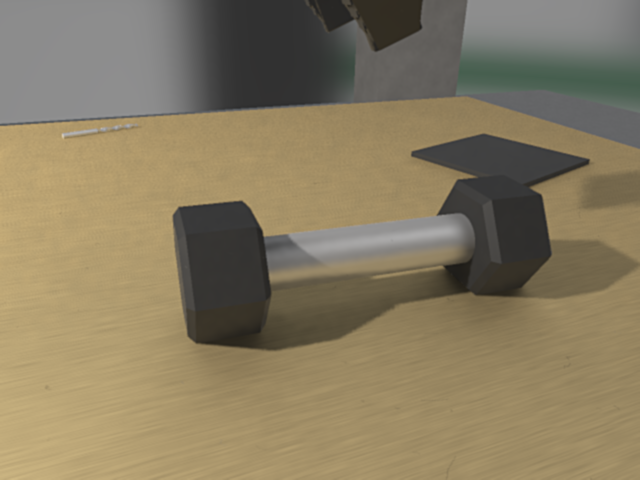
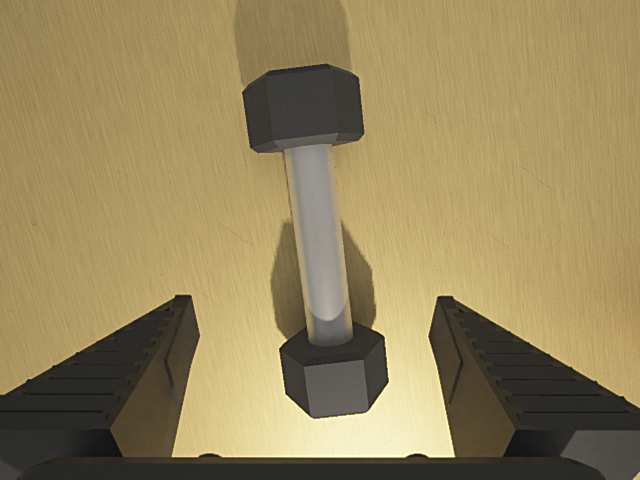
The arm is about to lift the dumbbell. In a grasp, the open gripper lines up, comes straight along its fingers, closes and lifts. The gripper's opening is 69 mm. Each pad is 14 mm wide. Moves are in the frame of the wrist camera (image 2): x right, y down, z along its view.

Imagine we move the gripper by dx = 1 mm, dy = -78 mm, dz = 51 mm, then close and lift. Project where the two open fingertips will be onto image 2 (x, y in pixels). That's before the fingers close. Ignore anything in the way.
(234, 106) and (399, 108)

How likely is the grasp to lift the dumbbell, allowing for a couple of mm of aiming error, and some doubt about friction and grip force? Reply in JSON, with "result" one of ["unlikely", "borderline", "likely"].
{"result": "unlikely"}
